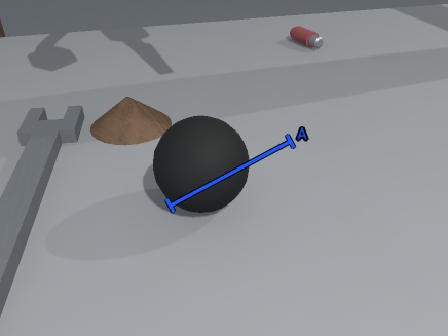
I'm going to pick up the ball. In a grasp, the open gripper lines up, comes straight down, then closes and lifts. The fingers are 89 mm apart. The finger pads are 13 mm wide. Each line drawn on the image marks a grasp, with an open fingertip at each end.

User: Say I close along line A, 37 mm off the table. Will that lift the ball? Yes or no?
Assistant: No
